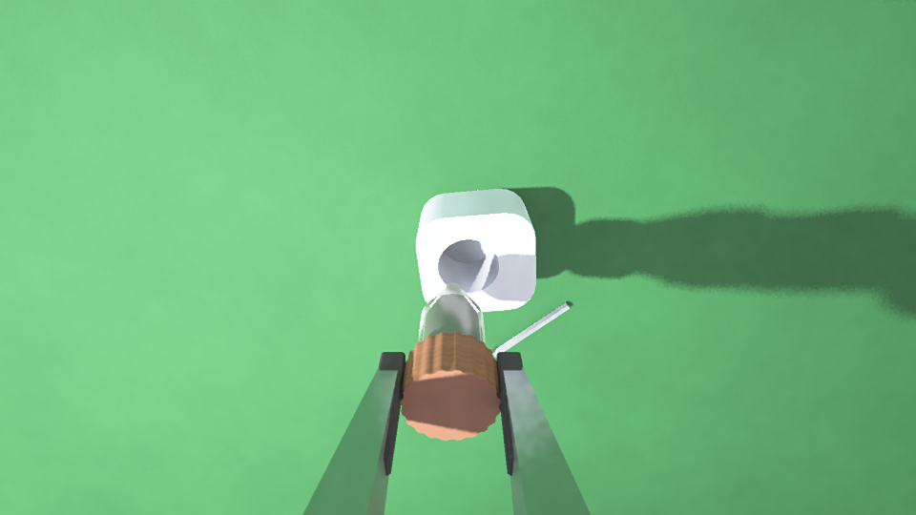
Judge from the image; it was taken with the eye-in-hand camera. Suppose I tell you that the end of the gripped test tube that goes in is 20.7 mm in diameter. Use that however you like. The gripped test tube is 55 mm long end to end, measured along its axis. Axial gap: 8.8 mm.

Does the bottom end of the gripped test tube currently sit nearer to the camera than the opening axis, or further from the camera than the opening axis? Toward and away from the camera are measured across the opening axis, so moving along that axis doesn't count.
Further
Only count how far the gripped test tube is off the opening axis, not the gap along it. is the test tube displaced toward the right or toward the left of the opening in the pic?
toward the left
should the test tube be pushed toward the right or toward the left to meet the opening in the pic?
toward the right
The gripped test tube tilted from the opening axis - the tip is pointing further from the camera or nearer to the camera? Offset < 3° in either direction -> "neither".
neither
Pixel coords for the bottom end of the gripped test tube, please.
[452, 288]
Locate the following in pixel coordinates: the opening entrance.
[468, 267]
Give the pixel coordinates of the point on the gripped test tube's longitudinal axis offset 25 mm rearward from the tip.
[452, 332]
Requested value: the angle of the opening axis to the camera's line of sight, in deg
29.5
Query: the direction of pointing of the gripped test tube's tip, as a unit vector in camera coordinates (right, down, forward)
[0.00, -0.49, 0.87]
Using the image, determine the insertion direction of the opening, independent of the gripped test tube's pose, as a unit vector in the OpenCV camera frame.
[0.00, -0.47, 0.88]
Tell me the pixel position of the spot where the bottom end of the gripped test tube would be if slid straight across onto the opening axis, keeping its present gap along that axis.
[469, 278]
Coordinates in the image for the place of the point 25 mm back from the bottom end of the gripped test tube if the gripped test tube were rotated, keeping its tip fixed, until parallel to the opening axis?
[452, 330]
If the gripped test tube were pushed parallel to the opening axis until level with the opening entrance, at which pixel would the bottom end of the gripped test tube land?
[453, 276]
